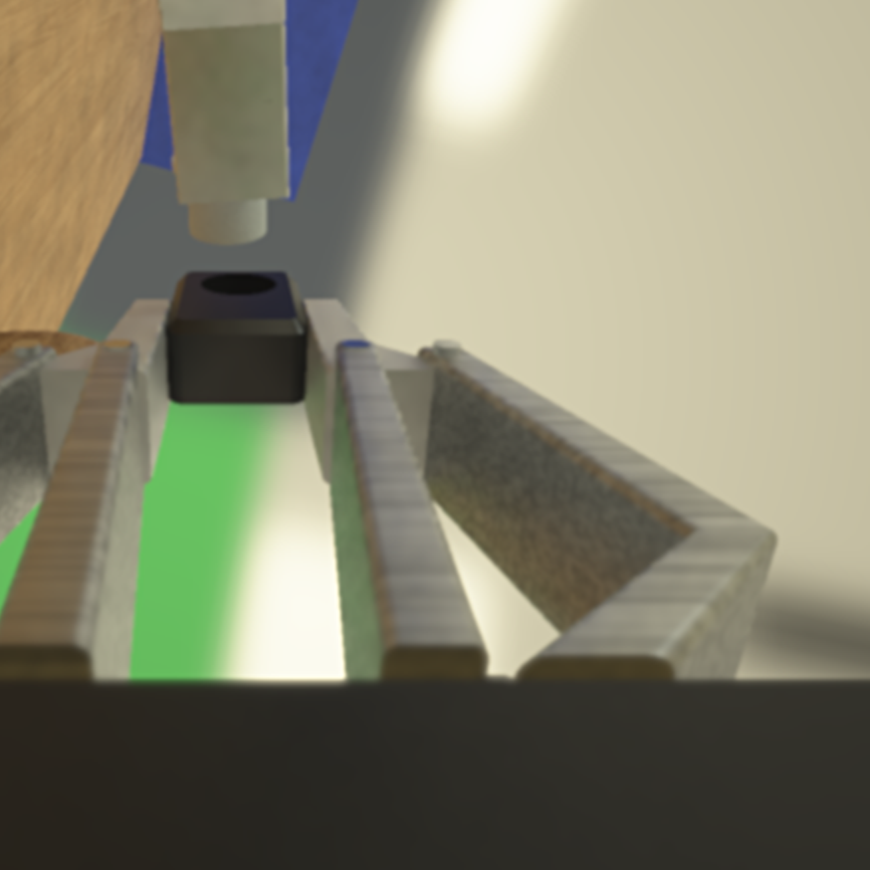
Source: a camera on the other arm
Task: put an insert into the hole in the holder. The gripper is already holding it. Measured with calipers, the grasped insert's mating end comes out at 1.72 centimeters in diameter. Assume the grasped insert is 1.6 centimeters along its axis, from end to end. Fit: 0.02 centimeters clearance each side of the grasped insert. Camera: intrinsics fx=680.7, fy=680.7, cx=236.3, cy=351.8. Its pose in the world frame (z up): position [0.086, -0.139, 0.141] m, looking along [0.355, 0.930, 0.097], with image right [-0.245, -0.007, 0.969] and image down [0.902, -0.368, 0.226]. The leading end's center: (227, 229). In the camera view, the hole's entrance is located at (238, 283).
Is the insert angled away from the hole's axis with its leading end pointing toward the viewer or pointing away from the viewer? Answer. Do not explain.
away

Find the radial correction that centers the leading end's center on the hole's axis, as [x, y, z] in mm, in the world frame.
[-0.6, -0.1, 2.4]

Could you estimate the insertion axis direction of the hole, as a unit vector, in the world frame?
[0.97, 0.02, 0.25]

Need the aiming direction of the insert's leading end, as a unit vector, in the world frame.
[0.95, 0.18, 0.25]

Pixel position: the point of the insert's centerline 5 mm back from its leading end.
(227, 208)

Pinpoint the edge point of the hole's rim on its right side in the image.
(276, 283)

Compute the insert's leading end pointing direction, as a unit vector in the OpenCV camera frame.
[0.01, 0.85, 0.53]

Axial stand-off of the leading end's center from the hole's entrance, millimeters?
12.5 mm

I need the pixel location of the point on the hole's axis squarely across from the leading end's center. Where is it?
(238, 229)

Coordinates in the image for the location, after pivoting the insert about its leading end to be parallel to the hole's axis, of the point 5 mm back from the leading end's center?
(227, 207)

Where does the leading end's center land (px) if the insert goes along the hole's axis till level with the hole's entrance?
(228, 283)
